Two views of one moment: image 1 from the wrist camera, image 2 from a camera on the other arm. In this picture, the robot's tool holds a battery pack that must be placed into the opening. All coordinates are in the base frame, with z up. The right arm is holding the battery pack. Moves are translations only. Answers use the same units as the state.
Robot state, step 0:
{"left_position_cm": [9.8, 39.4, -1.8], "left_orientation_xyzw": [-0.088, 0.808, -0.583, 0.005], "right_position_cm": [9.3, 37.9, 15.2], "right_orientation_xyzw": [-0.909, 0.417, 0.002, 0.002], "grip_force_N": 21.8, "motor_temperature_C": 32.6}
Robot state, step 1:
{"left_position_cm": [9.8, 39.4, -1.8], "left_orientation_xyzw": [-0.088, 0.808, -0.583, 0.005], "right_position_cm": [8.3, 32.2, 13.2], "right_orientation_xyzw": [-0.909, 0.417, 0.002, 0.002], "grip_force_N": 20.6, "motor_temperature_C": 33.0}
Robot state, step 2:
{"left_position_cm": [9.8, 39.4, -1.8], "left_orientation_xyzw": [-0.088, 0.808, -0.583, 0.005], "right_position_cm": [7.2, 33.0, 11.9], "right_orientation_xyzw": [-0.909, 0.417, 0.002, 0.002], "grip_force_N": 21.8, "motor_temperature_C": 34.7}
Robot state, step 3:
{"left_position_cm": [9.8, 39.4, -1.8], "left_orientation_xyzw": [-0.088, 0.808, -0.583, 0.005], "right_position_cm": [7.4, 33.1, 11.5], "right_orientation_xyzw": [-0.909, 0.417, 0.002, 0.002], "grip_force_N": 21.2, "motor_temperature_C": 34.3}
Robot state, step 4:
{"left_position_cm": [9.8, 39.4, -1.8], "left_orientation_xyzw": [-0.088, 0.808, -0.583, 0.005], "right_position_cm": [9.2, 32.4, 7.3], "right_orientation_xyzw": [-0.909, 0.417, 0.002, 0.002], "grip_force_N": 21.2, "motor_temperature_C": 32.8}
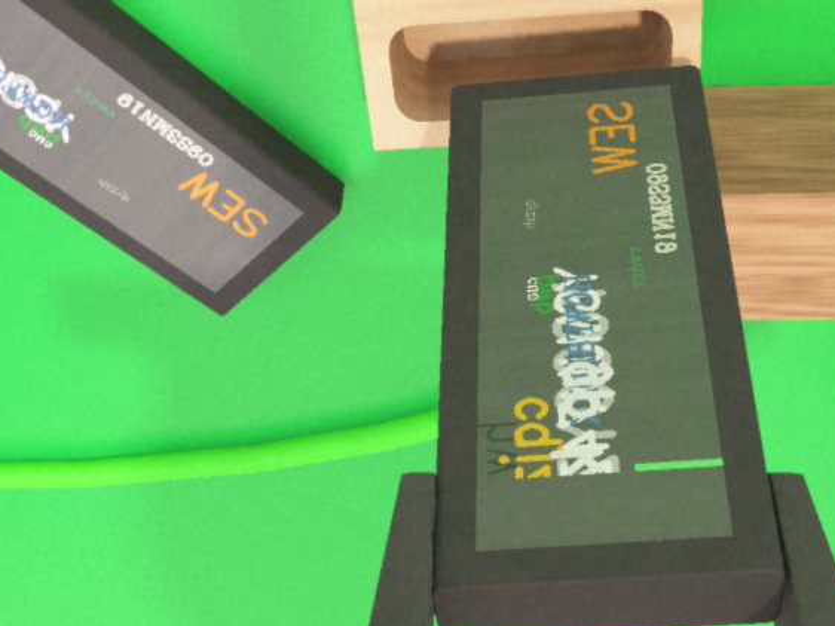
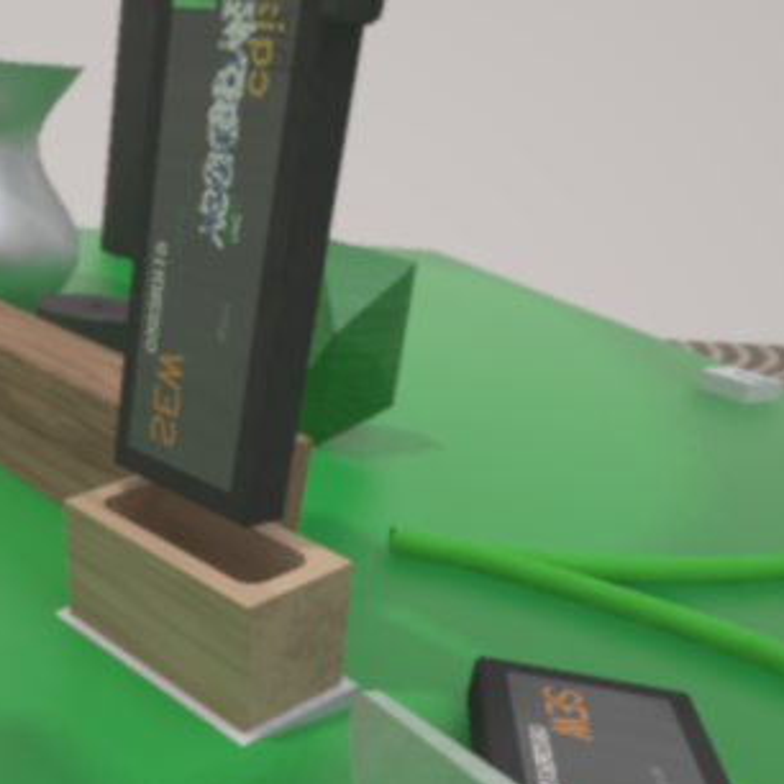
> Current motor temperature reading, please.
32.8 C
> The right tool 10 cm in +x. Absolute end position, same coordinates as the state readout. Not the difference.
[19.2, 32.4, 7.3]
